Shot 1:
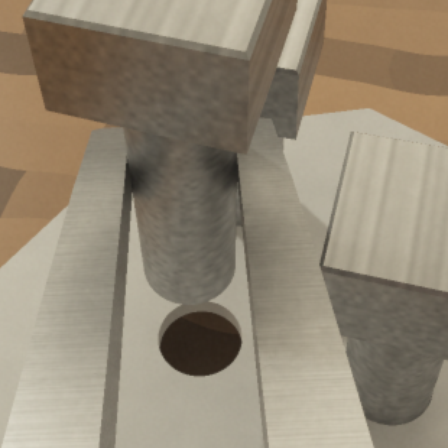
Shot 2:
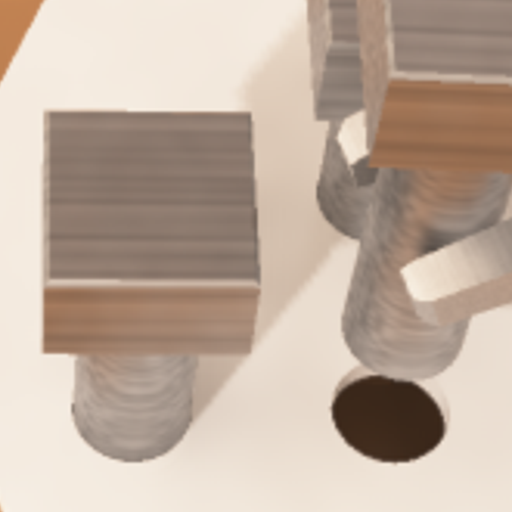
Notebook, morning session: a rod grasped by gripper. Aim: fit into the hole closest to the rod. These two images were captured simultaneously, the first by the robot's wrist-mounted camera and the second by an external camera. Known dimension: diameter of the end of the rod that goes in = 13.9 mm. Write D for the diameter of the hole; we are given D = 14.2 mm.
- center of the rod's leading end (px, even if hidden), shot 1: (189, 270)
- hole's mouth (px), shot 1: (199, 337)
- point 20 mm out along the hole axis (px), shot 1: (193, 272)
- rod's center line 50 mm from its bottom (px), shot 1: (174, 33)
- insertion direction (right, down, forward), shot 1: [0.08, 0.65, 0.76]
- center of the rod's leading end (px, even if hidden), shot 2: (399, 338)
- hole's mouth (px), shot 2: (390, 410)
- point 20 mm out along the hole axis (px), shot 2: (412, 322)
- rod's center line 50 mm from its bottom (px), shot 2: (479, 58)
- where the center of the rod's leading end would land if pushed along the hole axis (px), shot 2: (380, 417)
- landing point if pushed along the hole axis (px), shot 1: (196, 329)
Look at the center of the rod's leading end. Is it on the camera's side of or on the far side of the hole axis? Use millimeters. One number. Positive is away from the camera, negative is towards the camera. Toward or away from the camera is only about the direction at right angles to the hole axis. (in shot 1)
+1.6
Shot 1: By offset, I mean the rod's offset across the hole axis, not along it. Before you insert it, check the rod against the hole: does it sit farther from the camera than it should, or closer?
Farther
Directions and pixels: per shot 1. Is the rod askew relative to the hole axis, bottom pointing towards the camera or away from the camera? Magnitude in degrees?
away, 3 deg
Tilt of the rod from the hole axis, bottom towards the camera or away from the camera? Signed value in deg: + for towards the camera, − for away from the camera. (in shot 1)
-3
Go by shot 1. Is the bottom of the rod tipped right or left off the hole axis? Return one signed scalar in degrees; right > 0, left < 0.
-1
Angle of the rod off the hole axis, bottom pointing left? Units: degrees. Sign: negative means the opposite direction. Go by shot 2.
+1
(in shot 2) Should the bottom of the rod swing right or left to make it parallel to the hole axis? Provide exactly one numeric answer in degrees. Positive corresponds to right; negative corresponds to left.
+1
